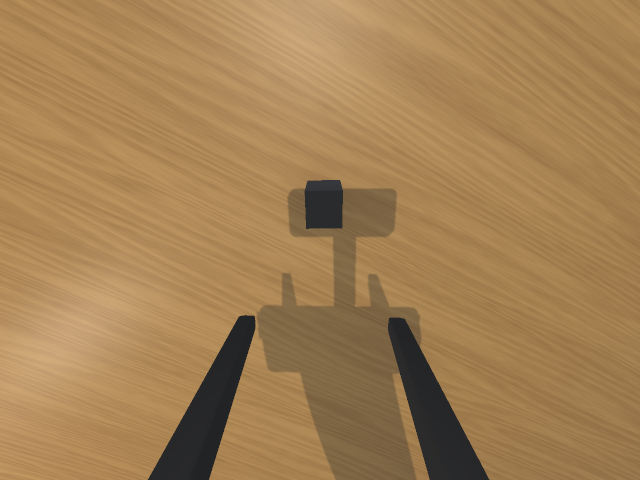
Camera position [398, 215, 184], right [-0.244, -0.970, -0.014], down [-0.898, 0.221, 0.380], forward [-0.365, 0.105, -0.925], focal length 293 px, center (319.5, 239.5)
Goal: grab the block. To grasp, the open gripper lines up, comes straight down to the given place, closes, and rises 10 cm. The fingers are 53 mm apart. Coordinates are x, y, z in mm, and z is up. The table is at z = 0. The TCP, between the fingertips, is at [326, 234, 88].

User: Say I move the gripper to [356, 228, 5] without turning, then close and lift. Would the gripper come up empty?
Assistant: No.

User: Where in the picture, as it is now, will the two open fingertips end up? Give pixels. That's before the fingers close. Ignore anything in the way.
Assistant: [276, 195] and [361, 196]

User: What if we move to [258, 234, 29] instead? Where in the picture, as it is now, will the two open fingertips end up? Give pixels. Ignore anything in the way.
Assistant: [307, 345] and [386, 347]

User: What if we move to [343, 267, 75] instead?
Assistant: [175, 285] and [297, 287]

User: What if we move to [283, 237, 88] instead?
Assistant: [279, 397] and [396, 399]

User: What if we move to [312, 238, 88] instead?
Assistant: [254, 348] and [381, 351]

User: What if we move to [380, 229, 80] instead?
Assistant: [223, 184] and [372, 185]

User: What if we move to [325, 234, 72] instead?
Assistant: [262, 299] and [379, 301]

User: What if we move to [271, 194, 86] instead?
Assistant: [376, 395] and [491, 397]

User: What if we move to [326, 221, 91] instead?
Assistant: [285, 318] and [422, 321]
